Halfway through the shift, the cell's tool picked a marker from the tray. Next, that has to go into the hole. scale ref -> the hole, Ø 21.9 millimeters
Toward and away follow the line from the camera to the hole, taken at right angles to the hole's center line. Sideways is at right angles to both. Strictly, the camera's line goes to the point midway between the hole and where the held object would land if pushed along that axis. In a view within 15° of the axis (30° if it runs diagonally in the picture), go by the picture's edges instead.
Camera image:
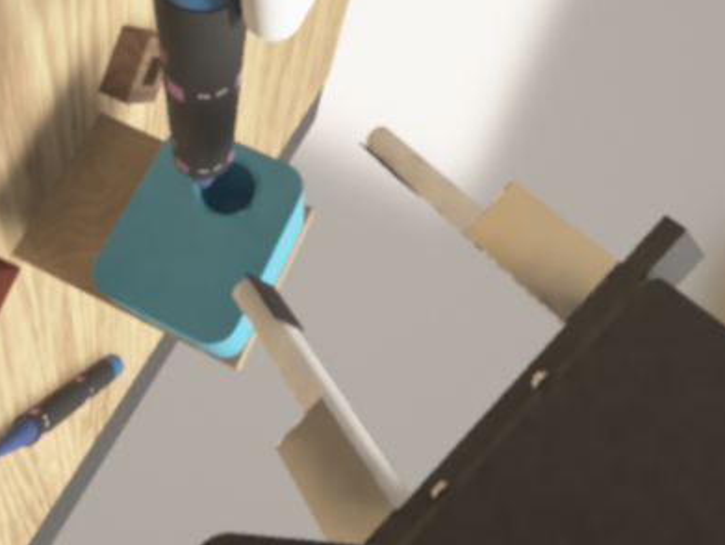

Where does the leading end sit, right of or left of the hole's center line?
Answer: Left
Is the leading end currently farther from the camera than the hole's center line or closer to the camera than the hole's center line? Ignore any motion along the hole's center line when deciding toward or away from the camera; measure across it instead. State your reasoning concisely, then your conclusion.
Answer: Leading end at (203, 187), hole at (227, 186)
Gap along the axis ≈ 32.9 mm
Pushed straight in, it lands at (214, 214)
Its miss has a component of 22.1 px closer to the camera
Scale that way ≈ 2.48 px/mm
Offset = 22.1 / 2.48 = 8.9 mm
Answer: Closer
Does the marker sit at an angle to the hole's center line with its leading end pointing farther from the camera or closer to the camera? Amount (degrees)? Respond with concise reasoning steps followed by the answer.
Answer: If it were straight, the marker would be seen about 20° from end-on
It's seen about 16° from end-on
Its back end leans 20 - 16 = 4° closer to the camera, so its leading end points farther from the camera
Answer: 4° farther
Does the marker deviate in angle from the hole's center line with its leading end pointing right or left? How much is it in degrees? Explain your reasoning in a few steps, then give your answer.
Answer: Leading end at (203, 187)
50 mm back along its center line: (202, 137)
If it were straight, that would be at (180, 131)
The difference has a component of 19.6 px right
At about 3.67 px/mm, that's 19.6 / 3.67 = 5.3 mm
Its back end leans asin(5.3 / 50) = 6° that way, so its leading end points left
Answer: 6° left
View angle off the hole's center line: 19°
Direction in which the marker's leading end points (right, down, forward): [-0.12, 0.37, 0.92]
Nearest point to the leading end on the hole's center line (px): (218, 156)
